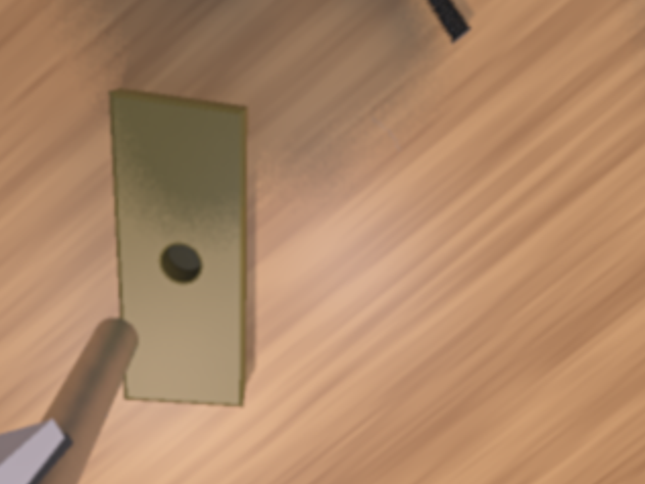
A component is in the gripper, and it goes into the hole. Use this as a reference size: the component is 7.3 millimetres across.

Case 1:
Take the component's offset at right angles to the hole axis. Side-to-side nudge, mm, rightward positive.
6.1 mm
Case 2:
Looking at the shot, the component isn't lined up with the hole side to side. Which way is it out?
Left
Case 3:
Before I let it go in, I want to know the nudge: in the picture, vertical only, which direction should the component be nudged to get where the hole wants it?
Up
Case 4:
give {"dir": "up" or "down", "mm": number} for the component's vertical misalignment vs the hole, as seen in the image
{"dir": "down", "mm": 2.0}
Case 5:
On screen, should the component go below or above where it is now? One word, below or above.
above
